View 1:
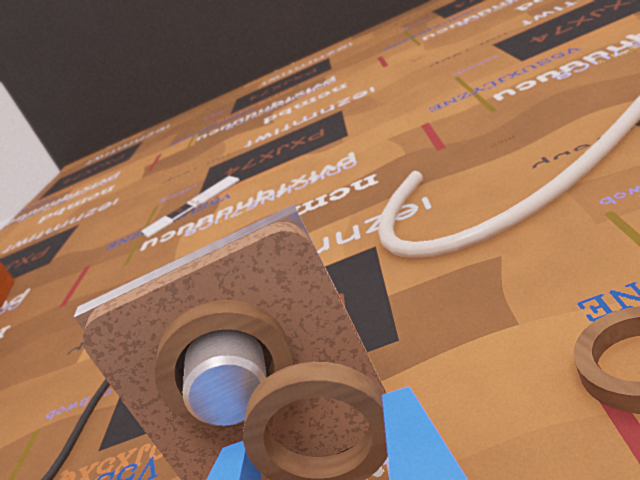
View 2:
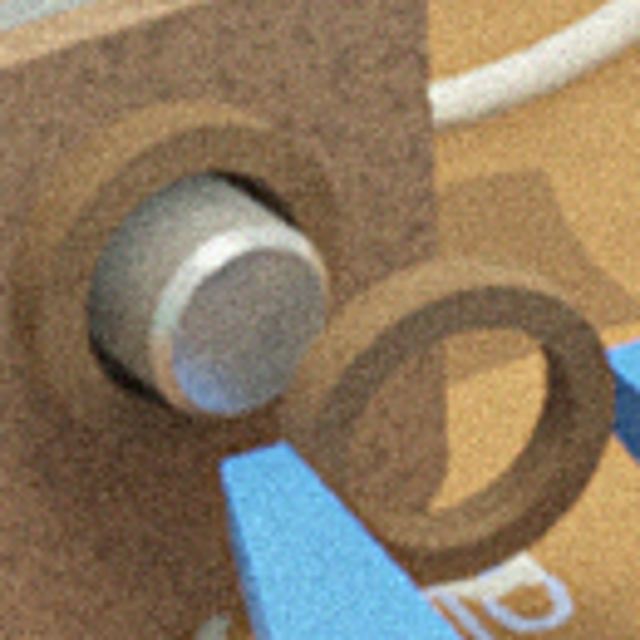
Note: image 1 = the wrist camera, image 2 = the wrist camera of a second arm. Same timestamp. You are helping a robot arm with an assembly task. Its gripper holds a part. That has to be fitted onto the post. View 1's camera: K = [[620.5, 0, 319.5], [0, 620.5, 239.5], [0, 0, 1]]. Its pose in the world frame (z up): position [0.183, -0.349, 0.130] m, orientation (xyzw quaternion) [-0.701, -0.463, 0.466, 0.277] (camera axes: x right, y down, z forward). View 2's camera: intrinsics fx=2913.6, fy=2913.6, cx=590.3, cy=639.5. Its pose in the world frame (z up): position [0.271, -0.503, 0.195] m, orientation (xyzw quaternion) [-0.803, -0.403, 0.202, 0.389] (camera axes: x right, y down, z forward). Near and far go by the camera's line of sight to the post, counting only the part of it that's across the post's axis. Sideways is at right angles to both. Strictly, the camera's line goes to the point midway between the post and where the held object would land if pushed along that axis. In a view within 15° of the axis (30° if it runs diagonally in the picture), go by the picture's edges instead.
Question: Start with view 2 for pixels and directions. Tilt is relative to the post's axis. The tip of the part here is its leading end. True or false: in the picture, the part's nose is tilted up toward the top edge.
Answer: True
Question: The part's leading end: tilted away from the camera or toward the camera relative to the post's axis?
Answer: away
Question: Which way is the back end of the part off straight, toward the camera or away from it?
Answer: Toward the camera, by 6°.
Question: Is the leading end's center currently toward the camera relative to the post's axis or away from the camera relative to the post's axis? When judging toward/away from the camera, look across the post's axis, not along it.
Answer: away
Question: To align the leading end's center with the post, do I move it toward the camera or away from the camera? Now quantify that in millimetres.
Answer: 21.2 mm toward
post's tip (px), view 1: [226, 395]
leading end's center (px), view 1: [317, 418]
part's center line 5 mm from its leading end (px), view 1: [317, 434]
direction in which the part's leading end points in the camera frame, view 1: [0.00, -0.45, 0.89]
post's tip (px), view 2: [249, 329]
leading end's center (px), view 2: [434, 408]
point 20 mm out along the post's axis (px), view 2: [369, 420]
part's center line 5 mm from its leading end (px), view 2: [456, 432]
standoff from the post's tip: 5.2 mm
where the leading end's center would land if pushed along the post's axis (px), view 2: [404, 385]
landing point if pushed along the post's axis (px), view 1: [314, 404]
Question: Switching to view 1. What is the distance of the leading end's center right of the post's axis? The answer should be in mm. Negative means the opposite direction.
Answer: 20.5
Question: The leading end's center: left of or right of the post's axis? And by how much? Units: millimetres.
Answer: 20.5 mm right
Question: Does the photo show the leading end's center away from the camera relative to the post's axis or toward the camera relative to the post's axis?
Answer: away
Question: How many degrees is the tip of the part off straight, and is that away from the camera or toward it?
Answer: 4°, toward the camera
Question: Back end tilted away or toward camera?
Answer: away
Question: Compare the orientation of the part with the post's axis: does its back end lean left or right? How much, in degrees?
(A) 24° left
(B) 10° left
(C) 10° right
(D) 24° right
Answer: B
